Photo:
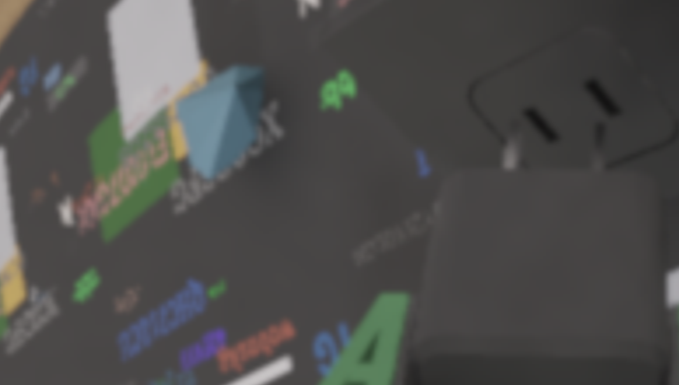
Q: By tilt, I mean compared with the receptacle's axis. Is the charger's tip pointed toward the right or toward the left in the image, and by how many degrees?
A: Toward the left, 12°
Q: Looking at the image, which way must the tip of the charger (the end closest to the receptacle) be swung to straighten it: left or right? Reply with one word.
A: right
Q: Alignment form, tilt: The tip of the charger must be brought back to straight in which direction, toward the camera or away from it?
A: The tip must be brought back 10° toward the camera.
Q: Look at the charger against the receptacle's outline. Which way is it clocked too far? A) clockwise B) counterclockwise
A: A
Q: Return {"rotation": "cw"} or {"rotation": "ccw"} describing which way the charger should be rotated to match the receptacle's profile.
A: {"rotation": "ccw"}
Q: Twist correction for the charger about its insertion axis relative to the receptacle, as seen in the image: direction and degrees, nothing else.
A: counterclockwise 38°
